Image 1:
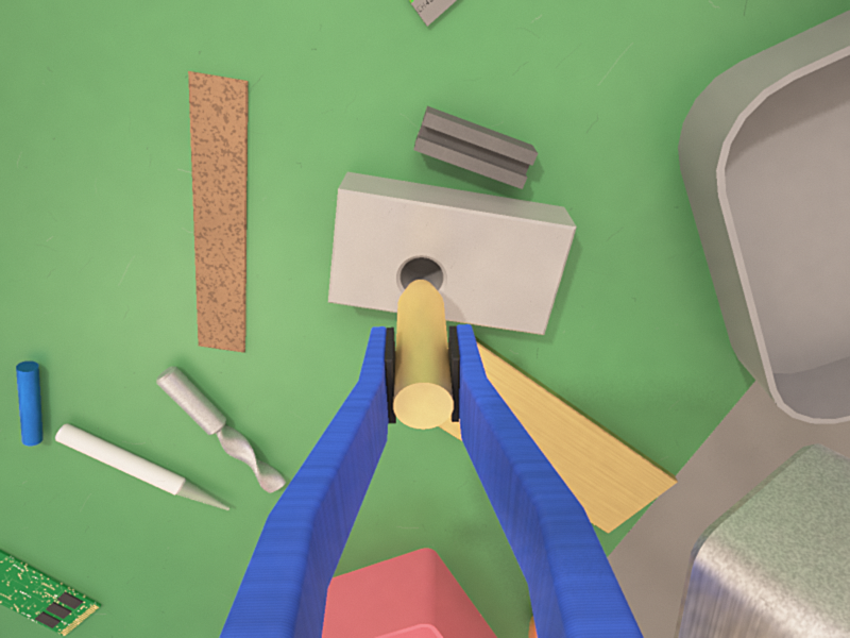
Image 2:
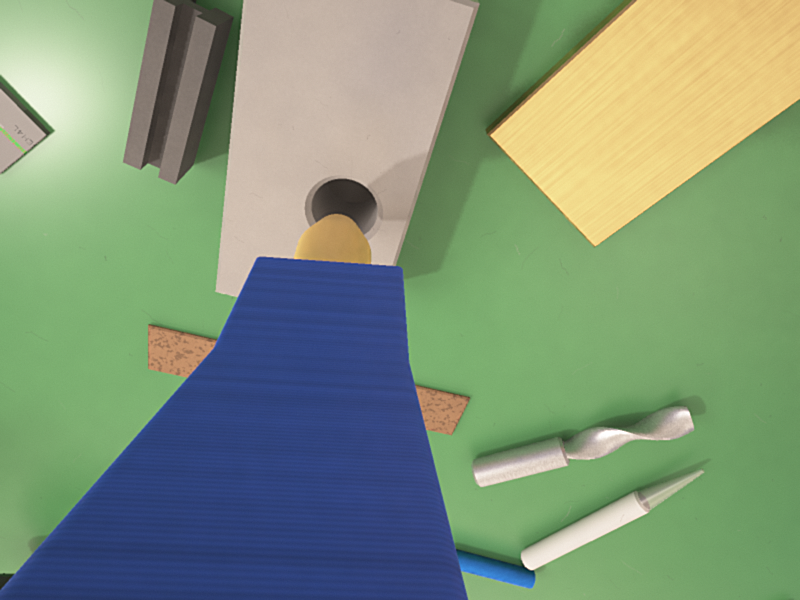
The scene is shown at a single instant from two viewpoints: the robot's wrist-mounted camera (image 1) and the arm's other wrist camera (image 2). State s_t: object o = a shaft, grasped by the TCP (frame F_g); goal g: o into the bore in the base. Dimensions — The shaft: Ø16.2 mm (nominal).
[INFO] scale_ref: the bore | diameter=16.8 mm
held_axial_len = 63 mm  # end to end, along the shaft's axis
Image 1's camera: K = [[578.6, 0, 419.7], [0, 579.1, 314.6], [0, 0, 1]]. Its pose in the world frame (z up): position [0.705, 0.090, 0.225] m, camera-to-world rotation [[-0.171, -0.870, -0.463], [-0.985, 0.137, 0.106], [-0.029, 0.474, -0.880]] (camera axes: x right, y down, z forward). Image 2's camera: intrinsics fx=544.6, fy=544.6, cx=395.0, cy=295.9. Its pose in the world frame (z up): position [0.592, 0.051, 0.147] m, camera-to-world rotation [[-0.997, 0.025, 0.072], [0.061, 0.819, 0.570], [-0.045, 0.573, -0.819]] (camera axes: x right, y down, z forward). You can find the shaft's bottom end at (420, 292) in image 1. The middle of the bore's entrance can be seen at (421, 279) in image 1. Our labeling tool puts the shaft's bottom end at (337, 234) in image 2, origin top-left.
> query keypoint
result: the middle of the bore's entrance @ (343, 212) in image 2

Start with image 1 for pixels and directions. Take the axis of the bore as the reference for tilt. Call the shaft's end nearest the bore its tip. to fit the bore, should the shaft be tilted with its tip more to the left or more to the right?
right

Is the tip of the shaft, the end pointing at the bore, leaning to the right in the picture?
No

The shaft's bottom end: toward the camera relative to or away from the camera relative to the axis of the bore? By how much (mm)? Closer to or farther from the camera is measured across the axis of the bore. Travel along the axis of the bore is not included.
toward, 0.1 mm

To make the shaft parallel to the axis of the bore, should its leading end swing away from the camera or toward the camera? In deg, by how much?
away, 3°

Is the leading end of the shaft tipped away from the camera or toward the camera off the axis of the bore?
toward
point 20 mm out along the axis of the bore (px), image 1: (420, 303)
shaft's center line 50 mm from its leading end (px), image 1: (422, 376)
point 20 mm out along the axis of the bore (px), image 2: (332, 253)
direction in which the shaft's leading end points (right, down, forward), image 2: [-0.01, -0.54, 0.84]
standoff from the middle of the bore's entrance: 11.4 mm
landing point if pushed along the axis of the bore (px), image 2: (343, 212)
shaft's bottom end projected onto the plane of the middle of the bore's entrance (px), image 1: (421, 279)
